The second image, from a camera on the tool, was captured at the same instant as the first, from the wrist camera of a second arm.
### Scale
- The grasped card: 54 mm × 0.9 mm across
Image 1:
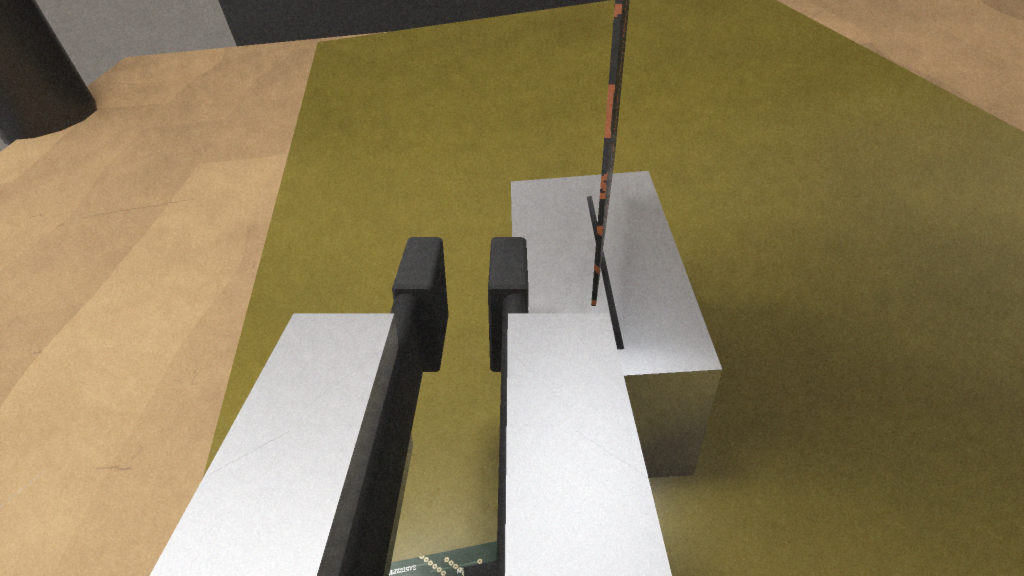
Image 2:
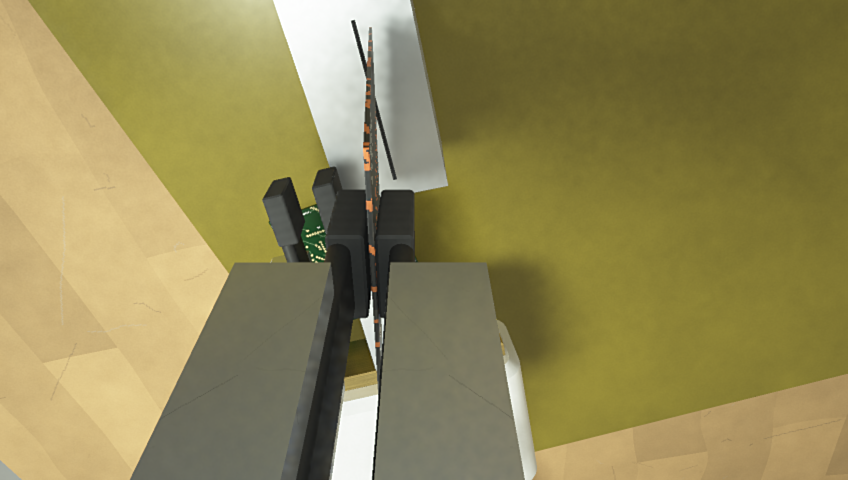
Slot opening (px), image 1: (602, 260)
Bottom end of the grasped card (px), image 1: (604, 221)
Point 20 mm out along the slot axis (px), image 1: (604, 187)
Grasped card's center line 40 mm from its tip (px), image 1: (621, 30)
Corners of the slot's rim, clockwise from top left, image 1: (586, 198), (592, 197), (623, 345), (616, 346)
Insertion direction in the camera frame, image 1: [0.08, 0.74, 0.67]
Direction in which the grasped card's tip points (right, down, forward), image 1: [0.04, 0.74, 0.67]
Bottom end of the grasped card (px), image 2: (374, 119)
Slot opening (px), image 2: (375, 106)
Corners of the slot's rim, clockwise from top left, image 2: (351, 23), (355, 22), (396, 177), (392, 177)
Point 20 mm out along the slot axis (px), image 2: (372, 129)
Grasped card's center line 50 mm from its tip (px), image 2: (374, 195)
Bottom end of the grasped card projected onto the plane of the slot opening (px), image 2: (376, 106)
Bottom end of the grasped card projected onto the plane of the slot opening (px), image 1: (603, 261)
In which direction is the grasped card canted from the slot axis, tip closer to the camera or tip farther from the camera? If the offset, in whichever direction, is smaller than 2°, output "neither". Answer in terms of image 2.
neither
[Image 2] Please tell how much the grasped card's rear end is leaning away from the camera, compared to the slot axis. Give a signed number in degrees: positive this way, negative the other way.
-1
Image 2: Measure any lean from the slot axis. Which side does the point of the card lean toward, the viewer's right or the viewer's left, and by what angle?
The viewer's left, 2°
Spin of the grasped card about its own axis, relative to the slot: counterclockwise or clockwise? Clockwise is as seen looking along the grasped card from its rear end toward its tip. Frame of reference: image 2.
Clockwise
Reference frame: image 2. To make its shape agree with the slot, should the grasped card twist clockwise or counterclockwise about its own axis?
Counterclockwise
